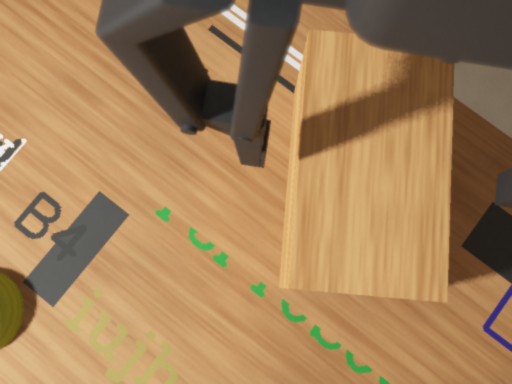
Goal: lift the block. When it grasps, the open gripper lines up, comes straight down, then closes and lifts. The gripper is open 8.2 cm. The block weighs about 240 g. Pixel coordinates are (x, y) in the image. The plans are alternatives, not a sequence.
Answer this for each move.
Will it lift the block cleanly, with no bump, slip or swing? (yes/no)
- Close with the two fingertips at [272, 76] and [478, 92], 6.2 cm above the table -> yes
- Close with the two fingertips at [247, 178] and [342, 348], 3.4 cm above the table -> no
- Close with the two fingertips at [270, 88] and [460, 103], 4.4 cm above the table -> yes
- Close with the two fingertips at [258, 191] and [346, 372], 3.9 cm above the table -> no
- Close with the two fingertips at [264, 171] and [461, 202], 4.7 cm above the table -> yes
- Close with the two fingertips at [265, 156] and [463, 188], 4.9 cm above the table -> yes
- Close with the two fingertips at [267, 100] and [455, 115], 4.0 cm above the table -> yes
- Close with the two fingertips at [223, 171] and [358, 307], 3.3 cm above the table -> no
